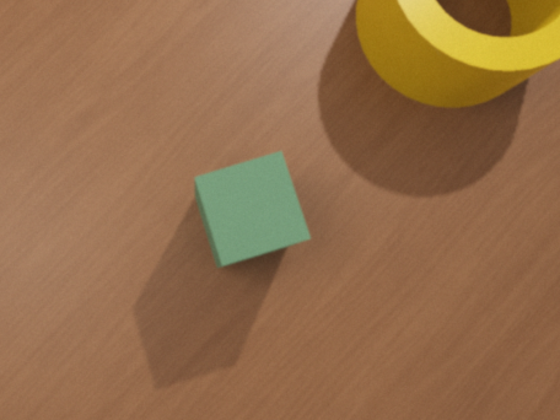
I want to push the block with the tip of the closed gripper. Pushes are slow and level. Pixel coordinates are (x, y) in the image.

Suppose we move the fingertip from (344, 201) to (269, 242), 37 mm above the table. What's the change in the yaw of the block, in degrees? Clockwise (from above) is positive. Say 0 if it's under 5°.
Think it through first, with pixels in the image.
In the image, it goes mostly left.
The center of mass is at (246, 215).
The push's line passes below the center of mass.
Pushing left, below the center of mass, turns it clockwise.
Answer: 26
